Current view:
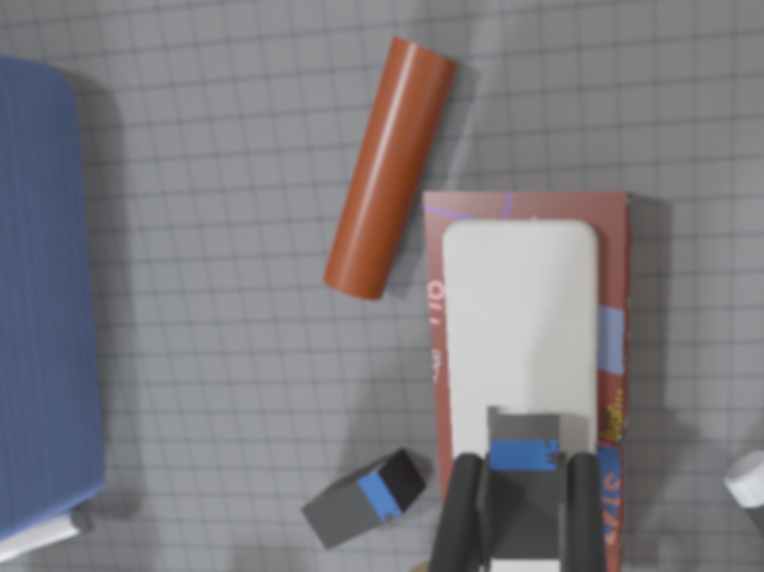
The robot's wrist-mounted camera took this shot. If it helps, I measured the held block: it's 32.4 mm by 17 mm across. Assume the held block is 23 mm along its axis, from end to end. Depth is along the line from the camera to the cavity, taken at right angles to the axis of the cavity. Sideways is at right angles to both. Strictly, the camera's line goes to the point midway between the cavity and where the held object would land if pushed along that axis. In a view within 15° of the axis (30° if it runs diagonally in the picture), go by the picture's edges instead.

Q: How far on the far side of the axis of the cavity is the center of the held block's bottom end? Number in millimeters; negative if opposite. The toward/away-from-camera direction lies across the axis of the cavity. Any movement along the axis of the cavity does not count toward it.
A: -2.6

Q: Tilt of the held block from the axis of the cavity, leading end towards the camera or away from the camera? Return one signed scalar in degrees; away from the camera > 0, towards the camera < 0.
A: +6

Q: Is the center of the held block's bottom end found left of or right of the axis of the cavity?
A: Right

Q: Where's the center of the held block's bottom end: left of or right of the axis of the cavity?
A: Right

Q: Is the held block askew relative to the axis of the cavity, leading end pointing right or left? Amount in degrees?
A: 7° left
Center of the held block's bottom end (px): (530, 468)
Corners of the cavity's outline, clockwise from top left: (486, 404), (546, 407), (547, 514), (489, 510)
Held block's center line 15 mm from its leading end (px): (527, 489)
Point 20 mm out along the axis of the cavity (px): (500, 487)
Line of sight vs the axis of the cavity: 25°
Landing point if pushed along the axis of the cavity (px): (534, 460)
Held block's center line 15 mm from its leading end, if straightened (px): (518, 490)
